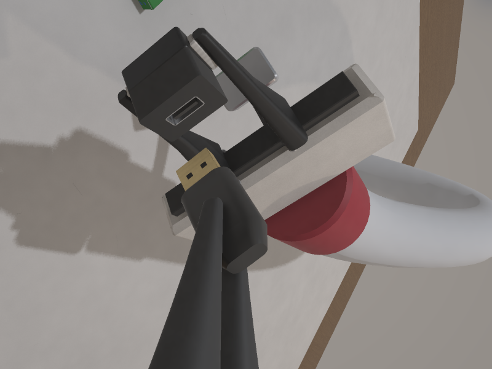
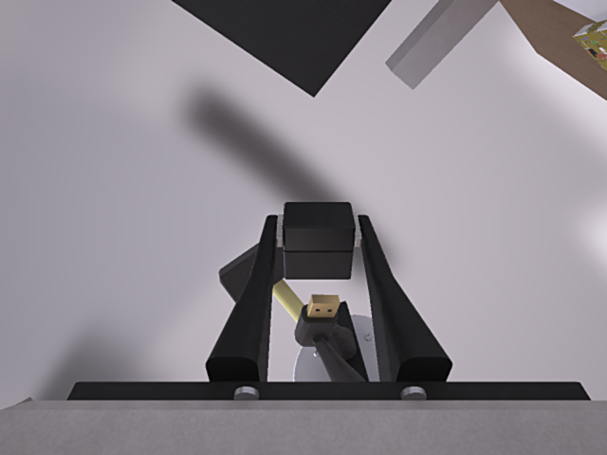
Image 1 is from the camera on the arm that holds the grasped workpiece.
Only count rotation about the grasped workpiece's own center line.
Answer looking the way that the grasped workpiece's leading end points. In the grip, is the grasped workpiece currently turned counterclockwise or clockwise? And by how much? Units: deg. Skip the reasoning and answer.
5° counterclockwise
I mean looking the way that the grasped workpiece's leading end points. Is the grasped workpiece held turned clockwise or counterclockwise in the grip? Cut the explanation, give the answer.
counterclockwise
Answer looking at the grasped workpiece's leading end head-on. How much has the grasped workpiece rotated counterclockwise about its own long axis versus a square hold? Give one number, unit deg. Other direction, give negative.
-5
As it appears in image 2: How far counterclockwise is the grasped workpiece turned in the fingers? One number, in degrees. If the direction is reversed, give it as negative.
-5
